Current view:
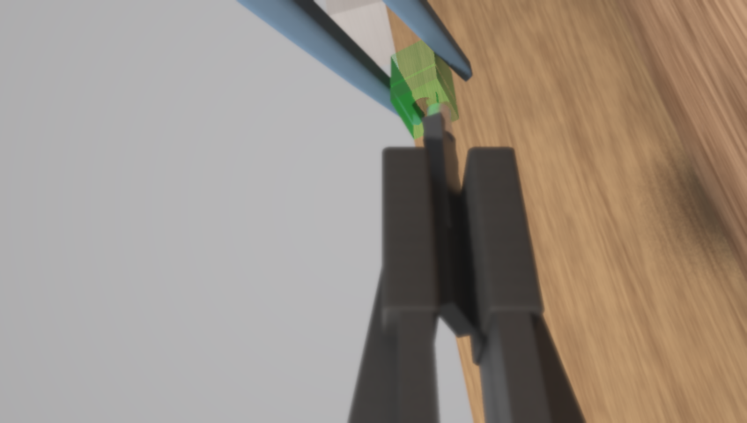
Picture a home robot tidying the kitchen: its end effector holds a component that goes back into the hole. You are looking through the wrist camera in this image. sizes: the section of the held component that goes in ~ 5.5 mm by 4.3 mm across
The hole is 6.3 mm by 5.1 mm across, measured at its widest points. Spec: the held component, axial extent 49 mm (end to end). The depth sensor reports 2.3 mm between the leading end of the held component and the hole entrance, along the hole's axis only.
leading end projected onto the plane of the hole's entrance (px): (437, 106)
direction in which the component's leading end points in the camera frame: [0.00, -0.78, 0.62]

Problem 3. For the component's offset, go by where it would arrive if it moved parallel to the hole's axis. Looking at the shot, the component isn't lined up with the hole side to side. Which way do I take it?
Left
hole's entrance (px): (425, 110)
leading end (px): (437, 112)

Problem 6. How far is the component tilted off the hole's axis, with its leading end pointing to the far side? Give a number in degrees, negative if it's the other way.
-13.4

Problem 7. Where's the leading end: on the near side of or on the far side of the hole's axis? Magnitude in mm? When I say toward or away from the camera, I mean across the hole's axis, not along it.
0.5 mm to the near side

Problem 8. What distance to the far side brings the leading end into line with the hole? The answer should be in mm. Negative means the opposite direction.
0.5
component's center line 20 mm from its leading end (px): (443, 184)
